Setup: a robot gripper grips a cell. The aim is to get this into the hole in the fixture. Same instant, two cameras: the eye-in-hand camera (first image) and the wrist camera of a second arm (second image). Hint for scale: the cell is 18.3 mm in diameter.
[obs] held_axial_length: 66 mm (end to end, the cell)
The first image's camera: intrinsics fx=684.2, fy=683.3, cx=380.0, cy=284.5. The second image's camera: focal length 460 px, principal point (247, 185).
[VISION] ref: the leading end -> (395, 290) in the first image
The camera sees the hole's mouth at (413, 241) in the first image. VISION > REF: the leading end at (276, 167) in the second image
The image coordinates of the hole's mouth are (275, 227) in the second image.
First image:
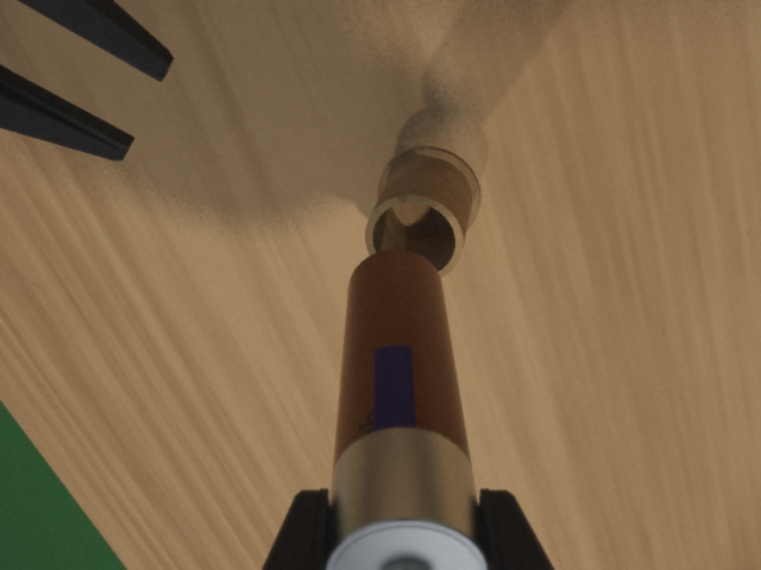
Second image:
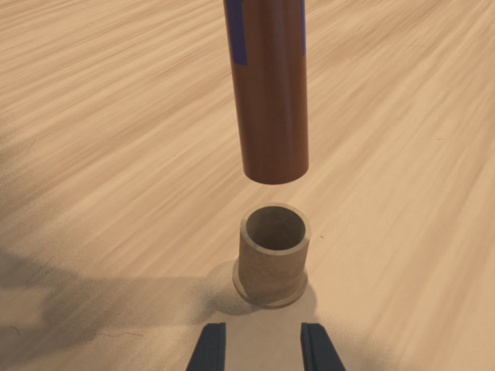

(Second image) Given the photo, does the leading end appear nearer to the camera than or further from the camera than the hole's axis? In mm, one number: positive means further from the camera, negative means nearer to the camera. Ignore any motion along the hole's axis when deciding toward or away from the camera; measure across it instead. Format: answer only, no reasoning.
-1.2
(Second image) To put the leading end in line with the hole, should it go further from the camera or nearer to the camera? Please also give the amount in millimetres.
further, 1.2 mm
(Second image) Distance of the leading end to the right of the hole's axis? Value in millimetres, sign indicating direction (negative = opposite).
-1.9
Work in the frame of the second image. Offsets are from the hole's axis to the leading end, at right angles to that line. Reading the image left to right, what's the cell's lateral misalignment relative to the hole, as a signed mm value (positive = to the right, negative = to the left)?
-1.9 mm
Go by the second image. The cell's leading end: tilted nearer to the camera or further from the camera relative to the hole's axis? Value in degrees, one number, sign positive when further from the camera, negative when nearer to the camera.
-7
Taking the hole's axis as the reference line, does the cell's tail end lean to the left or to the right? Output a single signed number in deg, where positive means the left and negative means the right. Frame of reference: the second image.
9
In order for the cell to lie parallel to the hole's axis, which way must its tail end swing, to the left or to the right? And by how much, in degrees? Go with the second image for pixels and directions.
right, 9°
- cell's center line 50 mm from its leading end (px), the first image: (402, 480)
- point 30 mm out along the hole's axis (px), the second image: (284, 153)
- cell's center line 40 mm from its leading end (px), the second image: (265, 20)
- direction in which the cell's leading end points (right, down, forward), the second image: [0.10, 0.82, 0.56]
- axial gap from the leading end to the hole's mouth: 25.8 mm
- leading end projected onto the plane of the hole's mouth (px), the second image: (269, 229)
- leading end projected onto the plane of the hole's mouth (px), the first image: (415, 232)
